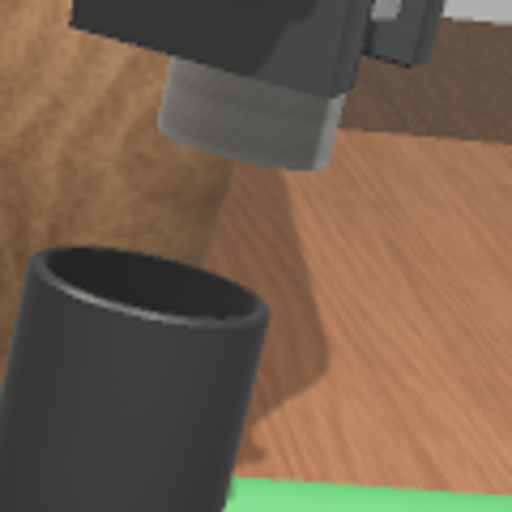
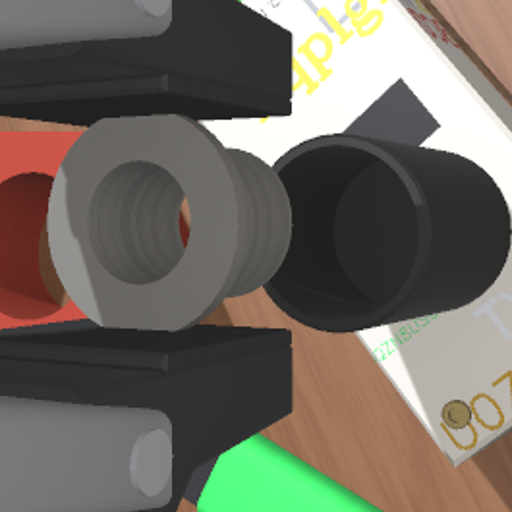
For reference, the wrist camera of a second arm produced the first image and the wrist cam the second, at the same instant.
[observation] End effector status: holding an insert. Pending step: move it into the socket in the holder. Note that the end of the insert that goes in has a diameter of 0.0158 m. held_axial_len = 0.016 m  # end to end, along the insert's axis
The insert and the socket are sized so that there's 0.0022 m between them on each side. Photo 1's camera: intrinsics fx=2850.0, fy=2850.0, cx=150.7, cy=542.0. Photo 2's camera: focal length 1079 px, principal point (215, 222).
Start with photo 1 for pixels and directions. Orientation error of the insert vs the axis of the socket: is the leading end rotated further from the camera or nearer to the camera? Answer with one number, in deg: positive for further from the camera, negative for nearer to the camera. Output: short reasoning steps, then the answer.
If it were straight, the insert would be seen about 79° from end-on
It's seen about 79° from end-on
Its rear end leans 79 - 79 = 0°
Answer: 0

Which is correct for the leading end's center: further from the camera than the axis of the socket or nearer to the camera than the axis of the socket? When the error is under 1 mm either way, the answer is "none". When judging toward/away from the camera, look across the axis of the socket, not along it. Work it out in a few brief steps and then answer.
Photo 1: leading end at (242, 144), socket at (151, 282)
Photo 2: leading end at (225, 222), socket at (334, 233)
Let g be the gap along the axis, d the offset away from photo 1's camera, and s the offset to the right in photo 1
s ≈ 5.3 mm
In photo 1 it looks 13.8 mm out along the axis: 0.97 g + 0.24 d = 13.8
In photo 2 it looks -1.4 mm across the axis (down is positive): 0.97 d + 0.25 s = -1.4
Solving: g = 14.9 mm, d = -2.8 mm
Answer: Nearer

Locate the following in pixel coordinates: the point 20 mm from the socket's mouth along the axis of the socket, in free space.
(198, 71)

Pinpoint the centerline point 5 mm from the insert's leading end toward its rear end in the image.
(255, 90)

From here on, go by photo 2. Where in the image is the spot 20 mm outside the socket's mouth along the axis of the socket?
(251, 235)

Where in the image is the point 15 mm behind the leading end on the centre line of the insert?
(145, 222)

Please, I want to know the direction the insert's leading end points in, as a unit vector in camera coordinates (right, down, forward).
[0.50, 0.00, 0.86]

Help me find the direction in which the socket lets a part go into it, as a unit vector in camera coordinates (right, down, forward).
[0.50, 0.00, 0.86]

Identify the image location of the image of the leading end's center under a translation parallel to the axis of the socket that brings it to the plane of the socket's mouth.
(288, 222)

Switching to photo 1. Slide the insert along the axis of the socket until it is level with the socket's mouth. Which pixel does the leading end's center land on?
(206, 302)
